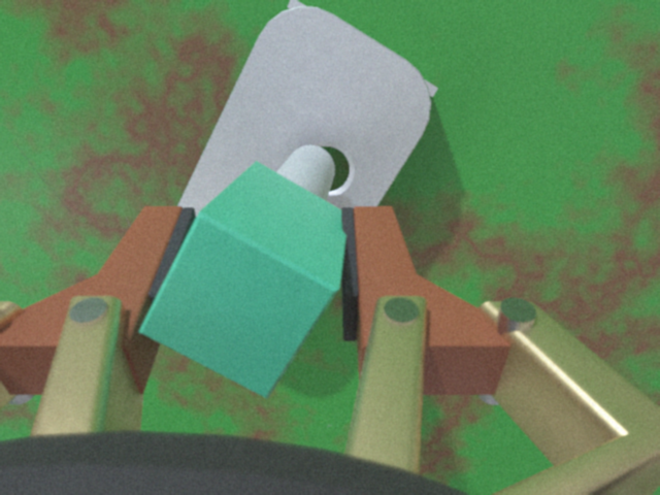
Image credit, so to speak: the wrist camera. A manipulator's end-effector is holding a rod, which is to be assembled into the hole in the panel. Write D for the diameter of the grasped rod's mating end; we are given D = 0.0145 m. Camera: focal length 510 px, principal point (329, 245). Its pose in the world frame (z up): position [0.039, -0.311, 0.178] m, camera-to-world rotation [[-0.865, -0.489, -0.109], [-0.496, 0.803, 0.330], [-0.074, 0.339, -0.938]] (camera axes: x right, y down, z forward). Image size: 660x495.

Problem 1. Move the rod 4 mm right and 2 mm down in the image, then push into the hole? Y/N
Yes. It's already straight, so go ahead.

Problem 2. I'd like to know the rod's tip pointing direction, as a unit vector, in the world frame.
[0.00, 0.00, -1.00]

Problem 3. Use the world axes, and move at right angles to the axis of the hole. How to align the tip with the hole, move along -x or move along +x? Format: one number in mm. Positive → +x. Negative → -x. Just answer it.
-4

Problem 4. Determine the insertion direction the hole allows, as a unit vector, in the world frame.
[0.00, 0.00, -1.00]

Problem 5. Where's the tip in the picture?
(310, 169)

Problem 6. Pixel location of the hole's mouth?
(326, 170)

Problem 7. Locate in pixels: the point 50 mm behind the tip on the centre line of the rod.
(285, 217)

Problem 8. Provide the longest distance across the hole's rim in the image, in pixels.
47 px

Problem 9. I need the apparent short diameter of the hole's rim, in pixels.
45 px

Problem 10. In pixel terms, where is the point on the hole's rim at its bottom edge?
(326, 192)

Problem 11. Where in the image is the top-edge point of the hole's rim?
(326, 146)

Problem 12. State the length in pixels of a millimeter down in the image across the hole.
3.1

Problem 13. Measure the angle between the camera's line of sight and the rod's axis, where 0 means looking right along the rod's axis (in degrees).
13 degrees

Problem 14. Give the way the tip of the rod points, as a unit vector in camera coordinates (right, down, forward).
[0.07, -0.34, 0.94]

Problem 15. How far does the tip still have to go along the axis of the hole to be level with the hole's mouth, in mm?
Can't tell exactly when looking along the axis: probably 5 to 23 mm. A side view would help.

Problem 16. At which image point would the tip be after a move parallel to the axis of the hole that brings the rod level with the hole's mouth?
(314, 162)
